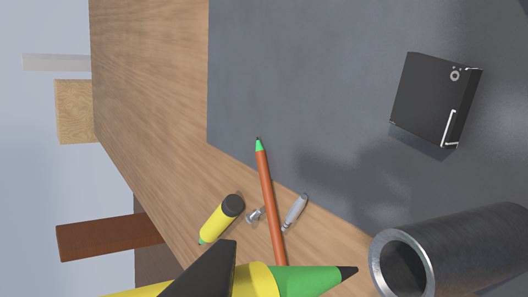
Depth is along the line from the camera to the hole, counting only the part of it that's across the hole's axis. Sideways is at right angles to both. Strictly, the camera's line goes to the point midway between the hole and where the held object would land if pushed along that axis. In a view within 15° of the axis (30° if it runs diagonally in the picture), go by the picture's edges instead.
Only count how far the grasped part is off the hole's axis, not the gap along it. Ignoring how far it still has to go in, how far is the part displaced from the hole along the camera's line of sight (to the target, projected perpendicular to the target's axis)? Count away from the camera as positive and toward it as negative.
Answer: +5.5 mm

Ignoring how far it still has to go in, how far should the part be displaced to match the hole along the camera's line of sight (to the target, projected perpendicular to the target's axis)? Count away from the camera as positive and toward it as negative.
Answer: -5.5 mm

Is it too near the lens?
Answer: No

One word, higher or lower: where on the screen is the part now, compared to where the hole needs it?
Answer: higher

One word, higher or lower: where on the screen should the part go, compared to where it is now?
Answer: lower

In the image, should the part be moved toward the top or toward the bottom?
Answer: Bottom
